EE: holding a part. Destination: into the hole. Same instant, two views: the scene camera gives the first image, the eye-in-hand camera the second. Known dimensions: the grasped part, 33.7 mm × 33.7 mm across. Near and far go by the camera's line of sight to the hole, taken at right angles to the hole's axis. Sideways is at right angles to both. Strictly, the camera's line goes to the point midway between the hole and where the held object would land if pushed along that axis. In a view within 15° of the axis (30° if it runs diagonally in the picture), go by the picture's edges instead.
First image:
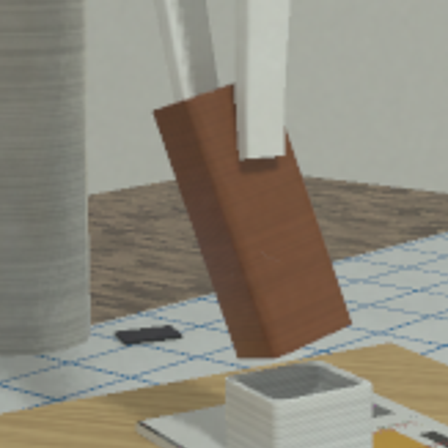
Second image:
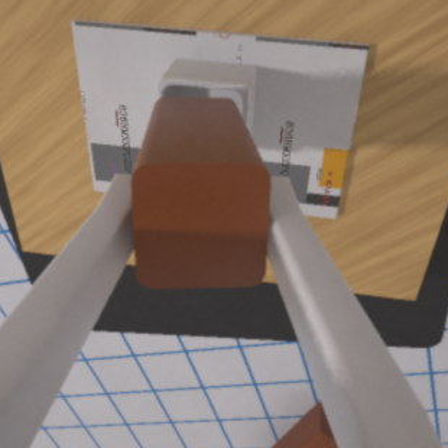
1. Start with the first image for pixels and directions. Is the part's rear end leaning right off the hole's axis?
No
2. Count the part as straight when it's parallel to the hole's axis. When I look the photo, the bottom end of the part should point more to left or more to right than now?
left
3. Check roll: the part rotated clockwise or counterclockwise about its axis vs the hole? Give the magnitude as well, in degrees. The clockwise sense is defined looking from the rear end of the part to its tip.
Counterclockwise, 1°
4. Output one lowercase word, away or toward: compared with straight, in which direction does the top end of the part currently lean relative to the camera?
away
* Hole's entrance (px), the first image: (297, 380)
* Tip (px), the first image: (294, 340)
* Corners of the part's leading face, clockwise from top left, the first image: (233, 359), (311, 323), (357, 322), (276, 359)
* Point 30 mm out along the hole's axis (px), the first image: (296, 297)
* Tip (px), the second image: (195, 138)
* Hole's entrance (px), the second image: (202, 125)
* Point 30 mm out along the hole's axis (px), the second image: (188, 158)
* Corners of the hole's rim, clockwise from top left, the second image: (162, 84), (243, 92), (239, 163), (165, 155)
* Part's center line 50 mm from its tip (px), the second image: (198, 175)
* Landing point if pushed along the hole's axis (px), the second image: (202, 123)
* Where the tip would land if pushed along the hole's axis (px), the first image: (295, 380)
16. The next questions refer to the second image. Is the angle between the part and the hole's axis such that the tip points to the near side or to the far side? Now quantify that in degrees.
Far side, 17°
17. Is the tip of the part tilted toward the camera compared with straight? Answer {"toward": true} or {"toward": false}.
{"toward": false}
